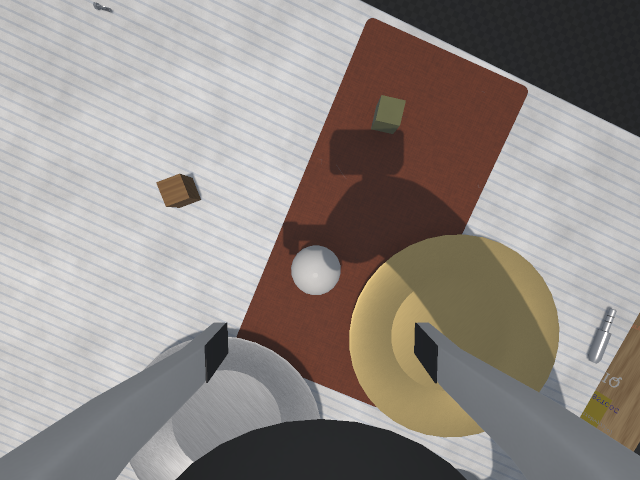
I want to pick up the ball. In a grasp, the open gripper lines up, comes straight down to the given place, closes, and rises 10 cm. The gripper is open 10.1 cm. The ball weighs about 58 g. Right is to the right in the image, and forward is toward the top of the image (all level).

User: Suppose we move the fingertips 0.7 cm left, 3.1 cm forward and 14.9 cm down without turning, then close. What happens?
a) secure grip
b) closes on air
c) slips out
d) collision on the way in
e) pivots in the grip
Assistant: c
